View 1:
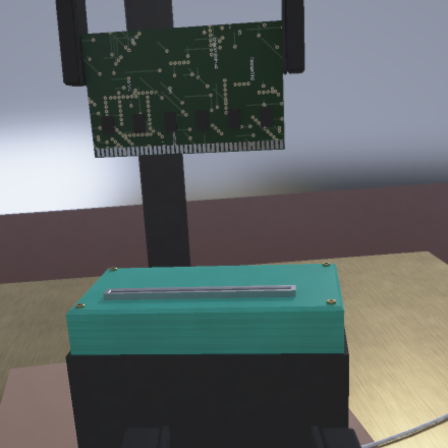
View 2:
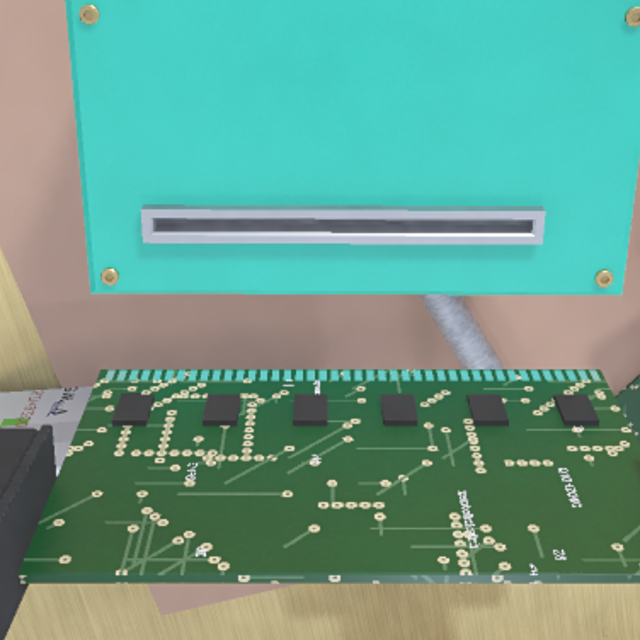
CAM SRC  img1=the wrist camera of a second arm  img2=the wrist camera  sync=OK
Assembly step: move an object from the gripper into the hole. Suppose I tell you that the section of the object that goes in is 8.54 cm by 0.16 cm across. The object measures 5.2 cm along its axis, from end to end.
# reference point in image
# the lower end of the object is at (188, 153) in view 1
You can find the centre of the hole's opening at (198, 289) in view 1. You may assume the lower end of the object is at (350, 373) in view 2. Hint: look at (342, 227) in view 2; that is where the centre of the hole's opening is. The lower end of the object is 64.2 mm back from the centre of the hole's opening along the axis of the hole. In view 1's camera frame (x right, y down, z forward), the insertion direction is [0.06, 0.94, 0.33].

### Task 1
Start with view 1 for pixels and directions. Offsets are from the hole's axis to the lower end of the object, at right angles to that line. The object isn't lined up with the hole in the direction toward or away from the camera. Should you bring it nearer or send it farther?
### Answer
Farther
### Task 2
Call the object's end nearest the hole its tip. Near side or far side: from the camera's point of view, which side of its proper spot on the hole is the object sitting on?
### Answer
Near side
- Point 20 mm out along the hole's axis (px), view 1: (195, 248)
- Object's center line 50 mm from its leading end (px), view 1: (180, 32)
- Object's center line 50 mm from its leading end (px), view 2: (361, 567)
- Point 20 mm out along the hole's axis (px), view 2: (345, 261)
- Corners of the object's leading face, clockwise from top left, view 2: (112, 368), (588, 369), (587, 377), (113, 377)
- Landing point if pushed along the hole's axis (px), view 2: (342, 235)
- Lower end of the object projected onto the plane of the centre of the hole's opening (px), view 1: (197, 290)
